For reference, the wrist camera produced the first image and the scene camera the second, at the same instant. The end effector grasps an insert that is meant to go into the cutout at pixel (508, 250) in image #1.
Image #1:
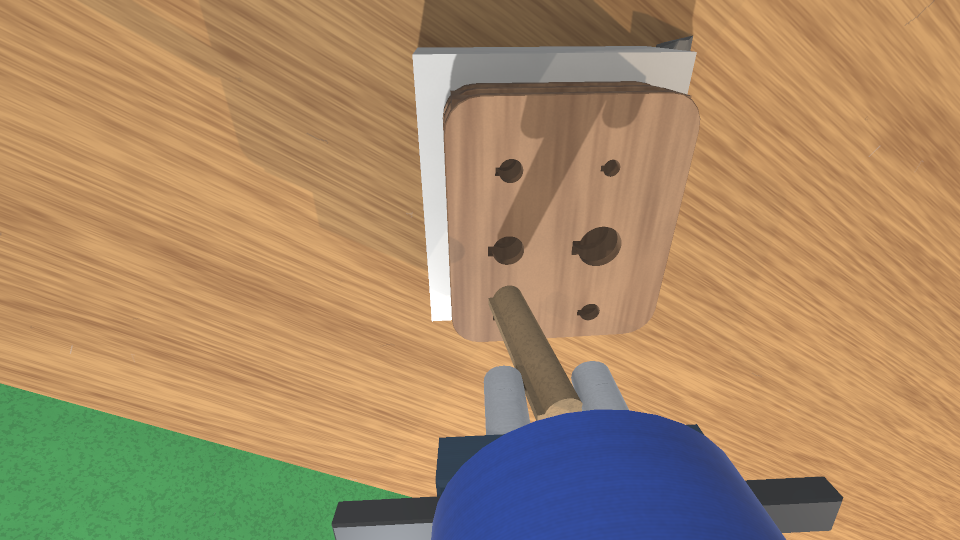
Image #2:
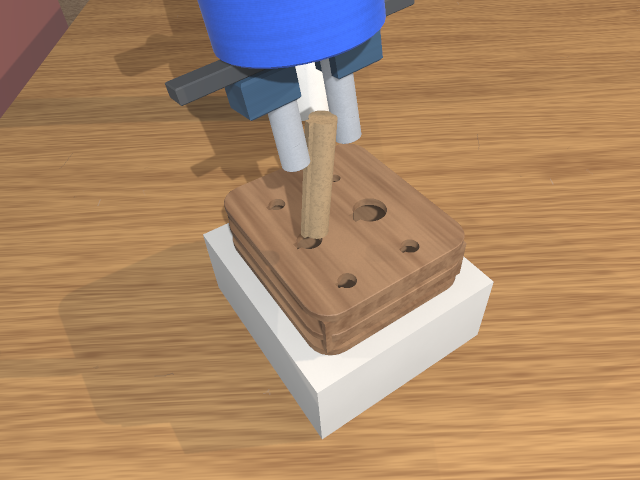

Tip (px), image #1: (507, 298)
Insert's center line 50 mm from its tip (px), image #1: (551, 388)
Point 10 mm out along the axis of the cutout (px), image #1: (511, 262)
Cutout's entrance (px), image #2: (309, 239)
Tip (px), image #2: (316, 230)
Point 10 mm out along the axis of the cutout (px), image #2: (308, 225)
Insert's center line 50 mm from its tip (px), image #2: (321, 138)
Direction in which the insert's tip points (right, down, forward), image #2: [-0.06, 0.74, 0.66]
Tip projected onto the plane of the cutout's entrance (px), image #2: (317, 255)
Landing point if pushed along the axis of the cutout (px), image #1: (501, 275)
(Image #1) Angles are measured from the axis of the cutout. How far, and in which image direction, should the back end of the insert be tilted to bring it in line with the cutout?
7° to the left
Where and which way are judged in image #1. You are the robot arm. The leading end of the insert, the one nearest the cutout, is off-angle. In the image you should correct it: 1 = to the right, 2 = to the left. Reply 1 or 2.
1
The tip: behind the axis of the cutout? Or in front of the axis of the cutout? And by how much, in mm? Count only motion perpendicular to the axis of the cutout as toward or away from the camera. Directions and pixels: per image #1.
Behind, 10.8 mm
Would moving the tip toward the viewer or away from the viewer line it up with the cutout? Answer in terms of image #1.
Toward
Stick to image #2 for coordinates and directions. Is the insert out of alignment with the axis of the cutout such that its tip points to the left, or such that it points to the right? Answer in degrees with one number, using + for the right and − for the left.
-6
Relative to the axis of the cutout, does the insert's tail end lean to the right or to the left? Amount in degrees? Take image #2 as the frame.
Right, 6°
